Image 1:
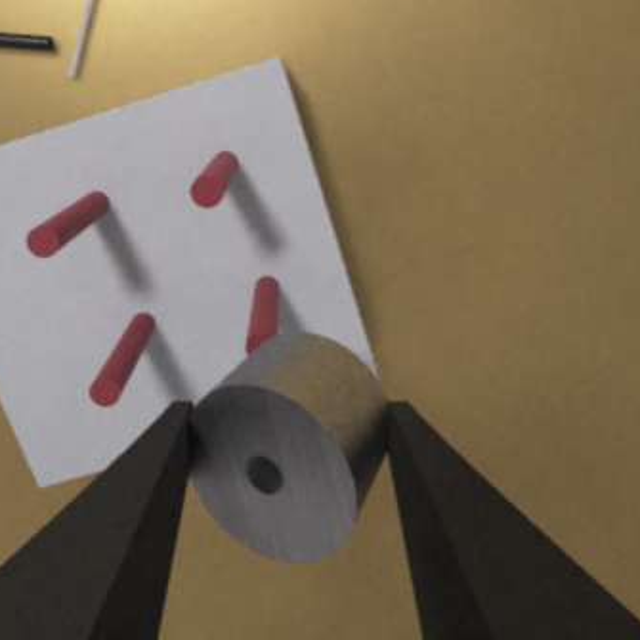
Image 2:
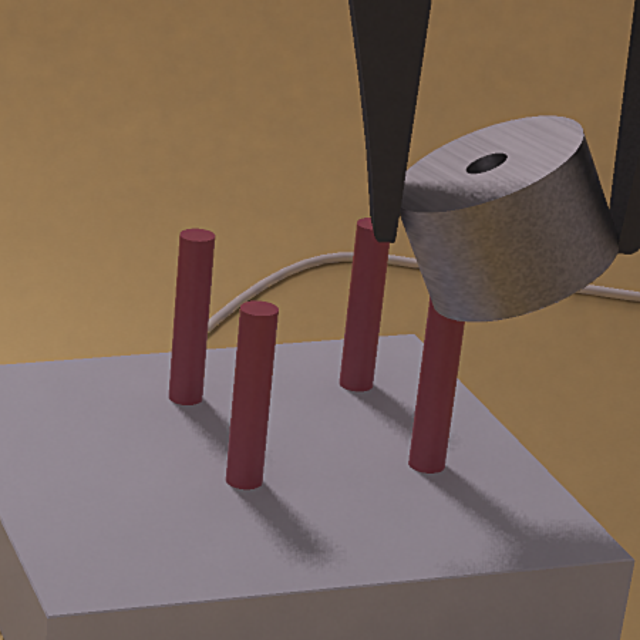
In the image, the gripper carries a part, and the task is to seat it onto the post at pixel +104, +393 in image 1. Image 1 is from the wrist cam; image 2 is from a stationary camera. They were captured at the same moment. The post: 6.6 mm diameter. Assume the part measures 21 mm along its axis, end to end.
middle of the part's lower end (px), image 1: [313, 407]
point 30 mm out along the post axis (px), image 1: [45, 496]
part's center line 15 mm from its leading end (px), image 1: [279, 453]
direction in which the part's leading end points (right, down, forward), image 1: [0.43, -0.19, 0.89]
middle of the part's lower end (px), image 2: [524, 272]
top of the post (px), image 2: [259, 308]
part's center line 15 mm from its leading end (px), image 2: [497, 194]
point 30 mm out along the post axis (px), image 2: [274, 139]
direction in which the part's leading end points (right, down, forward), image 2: [0.41, 0.82, 0.41]
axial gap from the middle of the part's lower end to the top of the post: 8 mm
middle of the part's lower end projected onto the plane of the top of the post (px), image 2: [518, 317]
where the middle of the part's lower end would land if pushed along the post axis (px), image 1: [312, 385]
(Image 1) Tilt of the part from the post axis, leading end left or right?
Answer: right
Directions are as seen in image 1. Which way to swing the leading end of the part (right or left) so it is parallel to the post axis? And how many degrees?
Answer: 24° left
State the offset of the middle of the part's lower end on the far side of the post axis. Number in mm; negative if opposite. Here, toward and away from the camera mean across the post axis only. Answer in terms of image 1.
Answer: -13
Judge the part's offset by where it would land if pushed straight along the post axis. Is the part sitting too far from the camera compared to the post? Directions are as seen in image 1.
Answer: No
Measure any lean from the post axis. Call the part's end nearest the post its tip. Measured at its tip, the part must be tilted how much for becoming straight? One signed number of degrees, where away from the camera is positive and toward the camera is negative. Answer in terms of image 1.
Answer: +7°
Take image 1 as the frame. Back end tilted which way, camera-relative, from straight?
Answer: Away from the camera.
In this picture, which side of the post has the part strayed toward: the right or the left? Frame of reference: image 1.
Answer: It has strayed toward the right.
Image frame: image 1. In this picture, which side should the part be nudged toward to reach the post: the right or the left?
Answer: It should be nudged toward the left.
